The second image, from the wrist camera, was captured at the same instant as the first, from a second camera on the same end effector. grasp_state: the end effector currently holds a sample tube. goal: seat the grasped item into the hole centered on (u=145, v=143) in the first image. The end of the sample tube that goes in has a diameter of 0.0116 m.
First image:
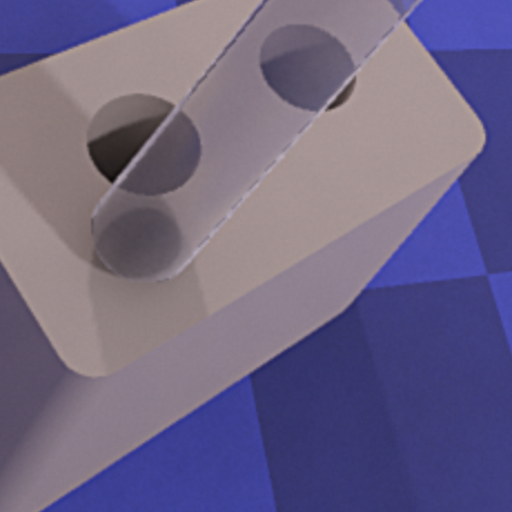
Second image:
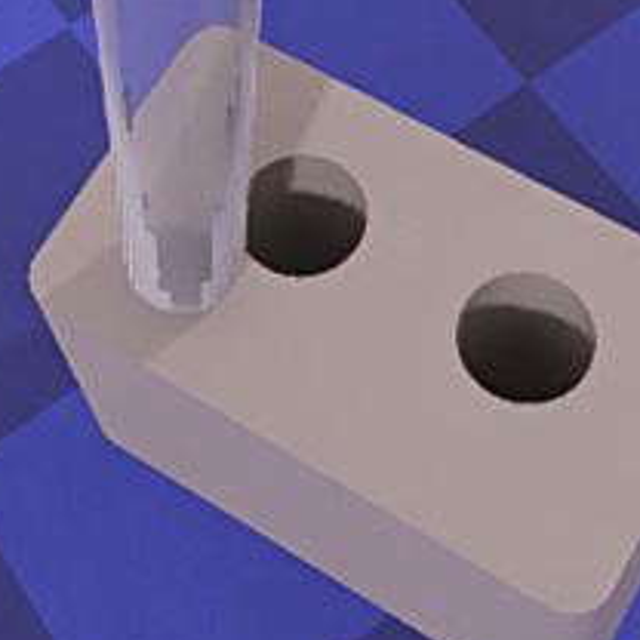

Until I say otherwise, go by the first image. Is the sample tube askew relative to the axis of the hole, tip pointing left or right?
left

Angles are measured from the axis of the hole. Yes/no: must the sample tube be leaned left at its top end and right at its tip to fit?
yes

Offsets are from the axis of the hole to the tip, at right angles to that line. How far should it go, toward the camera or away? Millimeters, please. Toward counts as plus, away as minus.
-11.2 mm

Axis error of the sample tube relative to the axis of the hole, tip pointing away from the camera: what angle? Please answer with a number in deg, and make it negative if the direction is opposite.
-7

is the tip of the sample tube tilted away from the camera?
no
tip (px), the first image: (138, 238)
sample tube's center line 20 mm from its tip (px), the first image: (229, 131)
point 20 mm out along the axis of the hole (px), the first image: (206, 43)
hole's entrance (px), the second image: (301, 215)
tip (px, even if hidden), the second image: (183, 257)
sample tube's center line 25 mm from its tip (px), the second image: (181, 173)
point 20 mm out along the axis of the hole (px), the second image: (285, 126)
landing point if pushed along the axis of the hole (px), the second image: (184, 261)
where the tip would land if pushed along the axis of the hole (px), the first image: (136, 242)
